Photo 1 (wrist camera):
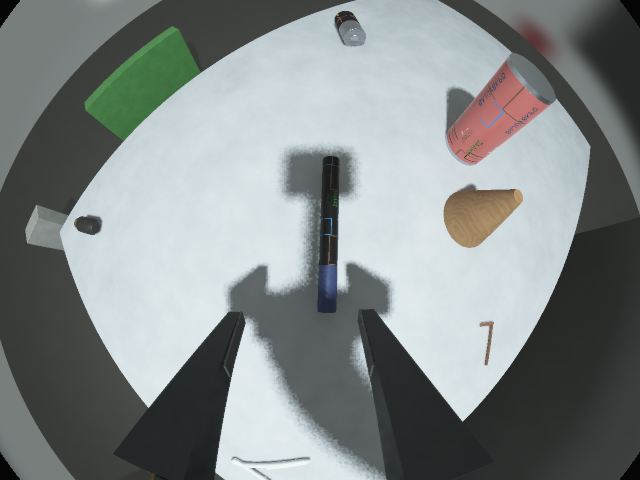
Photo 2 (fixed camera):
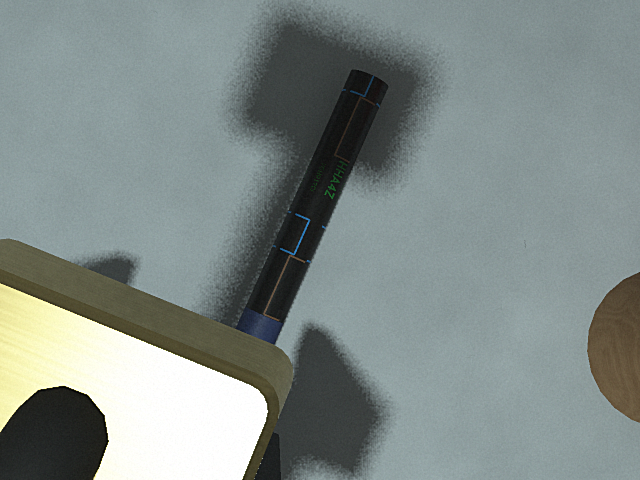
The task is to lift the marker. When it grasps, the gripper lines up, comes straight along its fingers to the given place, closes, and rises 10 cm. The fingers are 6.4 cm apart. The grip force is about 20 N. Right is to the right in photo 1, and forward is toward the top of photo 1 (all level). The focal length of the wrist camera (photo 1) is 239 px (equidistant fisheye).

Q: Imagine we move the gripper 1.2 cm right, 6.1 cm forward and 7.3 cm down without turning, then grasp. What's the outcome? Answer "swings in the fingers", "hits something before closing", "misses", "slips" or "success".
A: success

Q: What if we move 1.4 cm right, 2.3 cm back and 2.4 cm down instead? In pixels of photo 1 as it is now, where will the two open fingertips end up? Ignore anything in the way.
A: (276, 346) and (372, 342)

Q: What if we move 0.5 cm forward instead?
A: (244, 309) and (358, 306)

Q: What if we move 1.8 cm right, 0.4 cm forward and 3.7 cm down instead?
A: (284, 304) and (374, 300)

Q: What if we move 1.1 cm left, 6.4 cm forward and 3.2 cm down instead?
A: (245, 219) and (333, 216)
